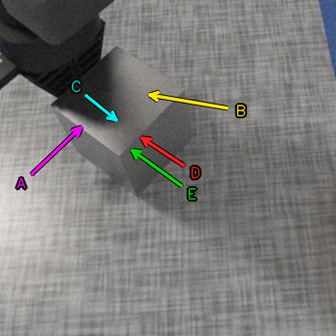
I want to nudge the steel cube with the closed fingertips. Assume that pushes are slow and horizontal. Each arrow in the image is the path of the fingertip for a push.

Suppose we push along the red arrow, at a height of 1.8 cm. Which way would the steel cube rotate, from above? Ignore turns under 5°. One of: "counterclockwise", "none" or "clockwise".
none
